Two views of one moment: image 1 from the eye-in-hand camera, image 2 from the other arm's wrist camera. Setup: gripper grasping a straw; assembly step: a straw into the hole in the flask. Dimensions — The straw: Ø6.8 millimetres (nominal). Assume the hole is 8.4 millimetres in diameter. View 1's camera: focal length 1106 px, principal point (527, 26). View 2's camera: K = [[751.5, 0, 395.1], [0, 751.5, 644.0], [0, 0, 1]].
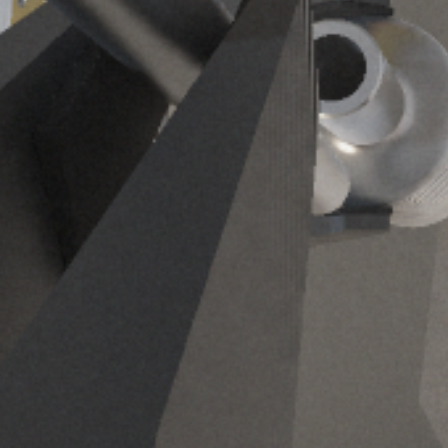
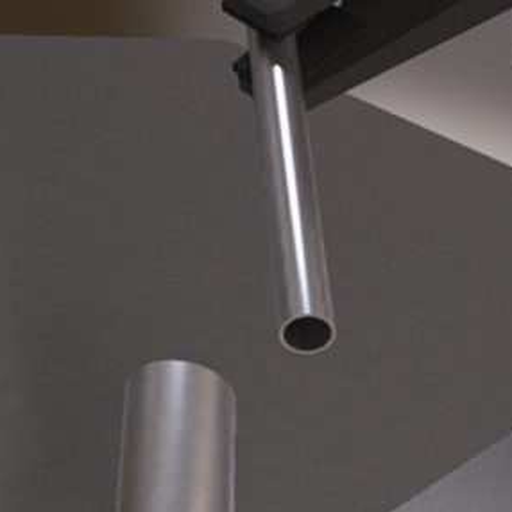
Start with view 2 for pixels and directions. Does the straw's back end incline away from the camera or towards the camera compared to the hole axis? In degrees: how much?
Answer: 1 deg away
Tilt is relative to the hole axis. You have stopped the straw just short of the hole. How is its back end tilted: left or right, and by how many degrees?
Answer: Left, 5°
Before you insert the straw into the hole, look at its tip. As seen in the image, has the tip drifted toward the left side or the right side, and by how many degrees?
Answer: The right side, 5 degrees
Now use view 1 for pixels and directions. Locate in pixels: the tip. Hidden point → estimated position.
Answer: (319, 184)
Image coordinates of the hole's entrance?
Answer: (332, 67)
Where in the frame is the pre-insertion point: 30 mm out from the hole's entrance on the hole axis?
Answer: (285, 13)
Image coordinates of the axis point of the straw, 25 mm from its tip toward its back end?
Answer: (277, 140)
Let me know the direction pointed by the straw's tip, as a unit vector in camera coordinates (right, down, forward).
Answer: [-0.03, 0.30, 0.95]
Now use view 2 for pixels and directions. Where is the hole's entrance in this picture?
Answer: (181, 393)
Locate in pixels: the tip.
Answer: (307, 334)
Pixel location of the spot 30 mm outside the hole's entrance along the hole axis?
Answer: (191, 198)
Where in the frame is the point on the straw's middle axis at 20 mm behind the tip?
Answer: (292, 209)
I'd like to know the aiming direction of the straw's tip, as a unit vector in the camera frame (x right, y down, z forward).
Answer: [0.14, 0.94, -0.31]
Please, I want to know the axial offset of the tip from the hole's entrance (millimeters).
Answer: 8.3
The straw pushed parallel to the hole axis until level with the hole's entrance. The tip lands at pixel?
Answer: (308, 391)
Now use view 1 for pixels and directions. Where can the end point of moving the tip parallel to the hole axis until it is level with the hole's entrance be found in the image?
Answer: (330, 189)
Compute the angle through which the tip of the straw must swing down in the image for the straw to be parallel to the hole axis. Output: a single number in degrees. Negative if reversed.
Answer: -5
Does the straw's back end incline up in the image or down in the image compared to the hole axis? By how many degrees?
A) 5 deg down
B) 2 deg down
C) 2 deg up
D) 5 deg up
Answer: D
